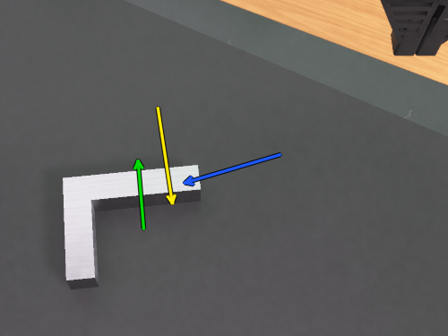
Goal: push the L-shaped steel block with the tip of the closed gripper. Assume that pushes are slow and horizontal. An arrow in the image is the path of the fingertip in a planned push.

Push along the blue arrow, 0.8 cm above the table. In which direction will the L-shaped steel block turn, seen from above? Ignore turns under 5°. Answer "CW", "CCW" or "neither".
neither
